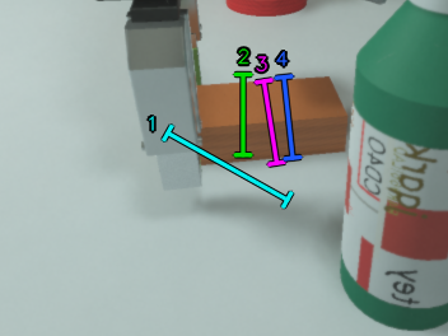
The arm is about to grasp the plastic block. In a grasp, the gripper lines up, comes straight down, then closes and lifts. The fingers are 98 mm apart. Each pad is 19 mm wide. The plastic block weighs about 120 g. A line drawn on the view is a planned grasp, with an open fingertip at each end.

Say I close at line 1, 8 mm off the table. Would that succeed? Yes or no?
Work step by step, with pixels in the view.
Open fingertips: (167, 133) and (287, 199)
Way in: clear.
The fingers overlap it by 19 mm from their tips.
They meet a corner or a slope.
That's too steep for friction to hold.
Answer: No
